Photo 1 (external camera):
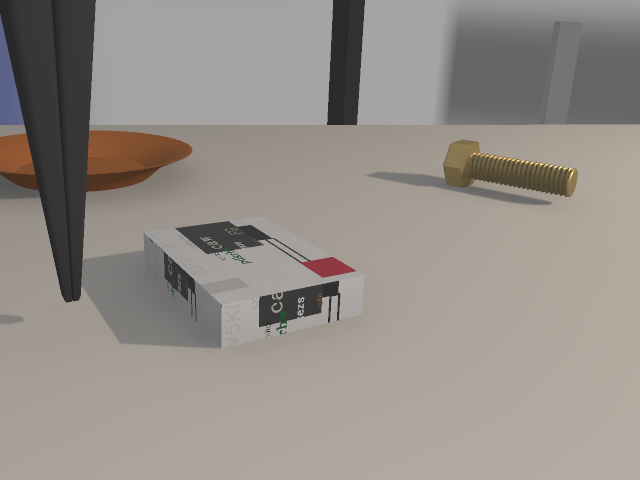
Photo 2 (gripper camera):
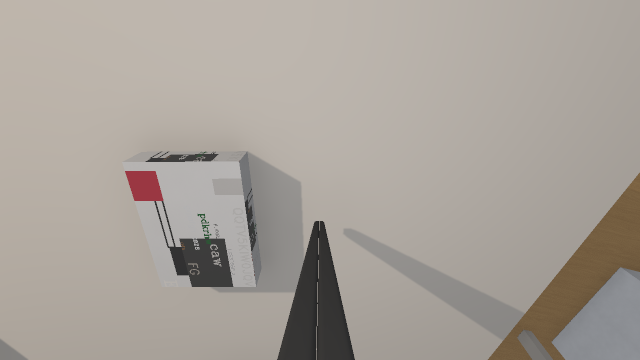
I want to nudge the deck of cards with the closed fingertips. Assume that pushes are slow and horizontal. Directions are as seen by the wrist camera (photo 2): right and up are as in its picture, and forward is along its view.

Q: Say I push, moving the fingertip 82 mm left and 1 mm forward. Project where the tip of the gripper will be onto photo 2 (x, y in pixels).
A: [183, 224]

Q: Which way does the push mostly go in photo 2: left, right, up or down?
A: left

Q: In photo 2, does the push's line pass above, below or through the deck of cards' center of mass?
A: Through it

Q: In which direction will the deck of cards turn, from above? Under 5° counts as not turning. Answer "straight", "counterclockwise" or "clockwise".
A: straight
